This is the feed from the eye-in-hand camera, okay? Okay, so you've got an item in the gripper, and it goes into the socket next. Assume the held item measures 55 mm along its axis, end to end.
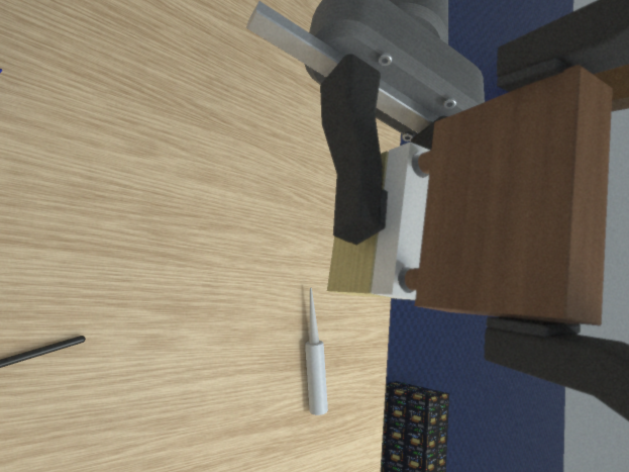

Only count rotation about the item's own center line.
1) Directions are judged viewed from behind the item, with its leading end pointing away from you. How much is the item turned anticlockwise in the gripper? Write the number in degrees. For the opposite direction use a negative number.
-7
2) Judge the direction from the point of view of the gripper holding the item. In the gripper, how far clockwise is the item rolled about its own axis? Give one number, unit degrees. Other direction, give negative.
+7
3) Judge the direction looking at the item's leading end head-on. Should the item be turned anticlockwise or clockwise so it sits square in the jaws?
Clockwise
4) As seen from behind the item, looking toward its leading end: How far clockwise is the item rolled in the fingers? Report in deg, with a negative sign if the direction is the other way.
+7
